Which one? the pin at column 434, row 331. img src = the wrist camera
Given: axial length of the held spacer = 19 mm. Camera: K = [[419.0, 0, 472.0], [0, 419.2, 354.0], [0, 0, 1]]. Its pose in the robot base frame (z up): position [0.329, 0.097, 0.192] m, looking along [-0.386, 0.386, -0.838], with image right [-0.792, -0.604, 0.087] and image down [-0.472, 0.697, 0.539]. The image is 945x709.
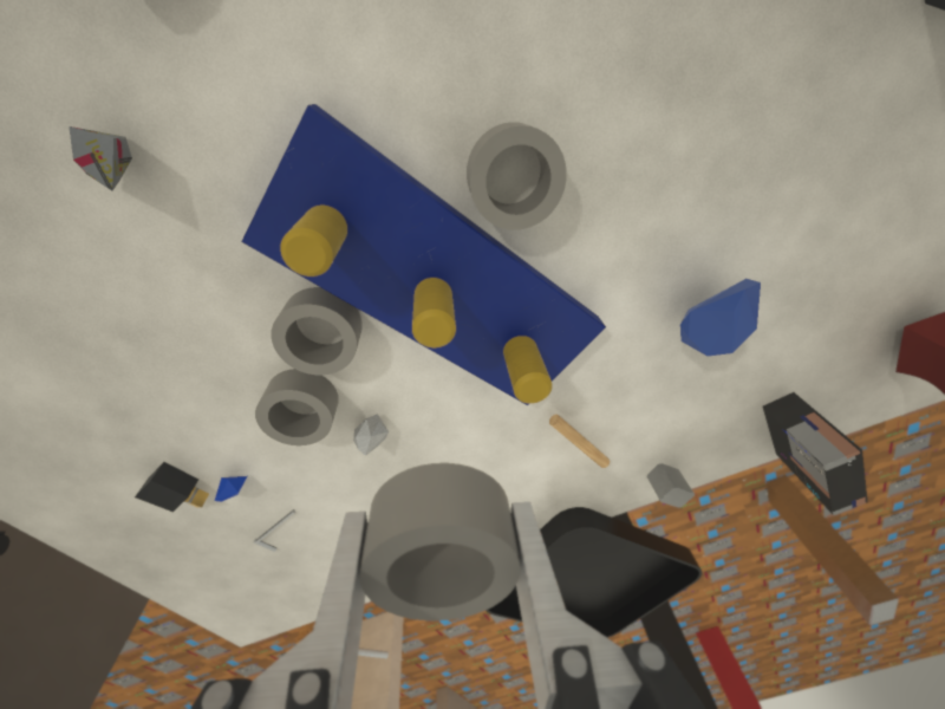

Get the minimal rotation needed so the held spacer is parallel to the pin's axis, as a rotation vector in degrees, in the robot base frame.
[-1, -2, 0]
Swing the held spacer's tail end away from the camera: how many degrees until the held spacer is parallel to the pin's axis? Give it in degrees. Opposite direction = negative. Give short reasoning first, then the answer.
Leading end at (440, 512)
10 mm back along its center line: (440, 544)
If it were straight, that would be at (441, 545)
The difference has a component of 0.9 px toward the camera
At about 2.32 px/mm, that's 0.9 / 2.32 = 0.4 mm
Its tail end leans asin(0.4 / 10) = 2° that way, so its leading end points away from the camera
Final answer: 2
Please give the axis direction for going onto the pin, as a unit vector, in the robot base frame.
[0.00, 0.00, -1.00]
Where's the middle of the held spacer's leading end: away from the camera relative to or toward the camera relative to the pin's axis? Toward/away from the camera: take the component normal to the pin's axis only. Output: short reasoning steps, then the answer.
Leading end at (440, 512), pin at (434, 331)
Gap along the axis ≈ 67.9 mm
Pushed straight on, it lands at (436, 371)
Its miss has a component of 40.3 px away from the camera
Scale that way ≈ 2.1 px/mm
Offset = 40.3 / 2.1 = 19.2 mm
Final answer: away
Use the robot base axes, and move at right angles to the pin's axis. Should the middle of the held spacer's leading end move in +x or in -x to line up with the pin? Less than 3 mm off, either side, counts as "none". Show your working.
Move right ≈ -0.6 mm, along [-0.81, -0.58, 0.00]
Move away from the camera ≈ -19.1 mm, along [-0.58, 0.81, 0.00]
x: -0.6 × -0.81 + -19.1 × -0.58 = 11.6 mm
Final answer: +x
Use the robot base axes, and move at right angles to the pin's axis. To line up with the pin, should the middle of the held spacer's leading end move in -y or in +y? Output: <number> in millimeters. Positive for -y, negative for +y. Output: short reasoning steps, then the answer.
Move right ≈ -0.6 mm, along [-0.81, -0.58, 0.00]
Move away from the camera ≈ -19.1 mm, along [-0.58, 0.81, 0.00]
y: -0.6 × -0.58 + -19.1 × 0.81 = -15.1 mm
Final answer: 15.1
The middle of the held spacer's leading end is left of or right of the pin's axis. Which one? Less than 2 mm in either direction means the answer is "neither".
neither
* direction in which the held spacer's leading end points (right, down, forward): [-0.07, -0.51, 0.86]
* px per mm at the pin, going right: 2.6
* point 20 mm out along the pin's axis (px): (434, 359)
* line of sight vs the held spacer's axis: 51°
